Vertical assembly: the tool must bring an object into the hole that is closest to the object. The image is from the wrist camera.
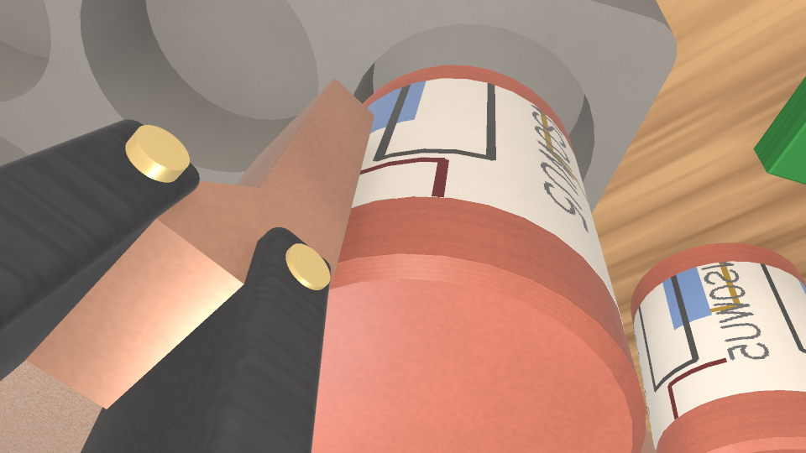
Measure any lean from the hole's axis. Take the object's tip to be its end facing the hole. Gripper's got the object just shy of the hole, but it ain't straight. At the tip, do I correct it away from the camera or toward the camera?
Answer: Toward

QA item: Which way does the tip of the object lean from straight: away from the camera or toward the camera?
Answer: The tip leans 7° away from the camera.

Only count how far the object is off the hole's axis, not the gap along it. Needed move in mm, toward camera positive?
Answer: 1.5 mm

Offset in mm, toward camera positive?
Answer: -1.5 mm

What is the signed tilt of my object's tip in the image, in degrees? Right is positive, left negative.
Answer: -2°

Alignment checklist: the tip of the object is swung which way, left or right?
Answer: left

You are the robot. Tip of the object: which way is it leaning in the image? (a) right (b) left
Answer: b

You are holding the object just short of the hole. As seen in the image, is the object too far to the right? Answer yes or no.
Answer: No

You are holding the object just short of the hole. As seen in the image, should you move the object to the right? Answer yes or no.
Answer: Yes
